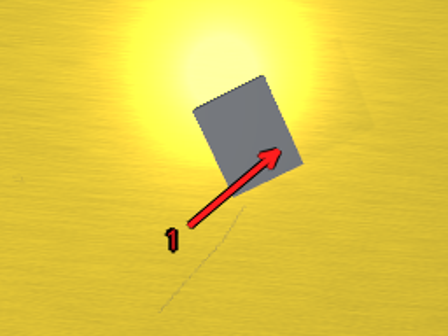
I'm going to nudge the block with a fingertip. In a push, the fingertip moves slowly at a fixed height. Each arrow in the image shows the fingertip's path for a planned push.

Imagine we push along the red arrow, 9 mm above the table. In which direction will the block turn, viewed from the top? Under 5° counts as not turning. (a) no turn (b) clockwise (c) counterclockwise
c
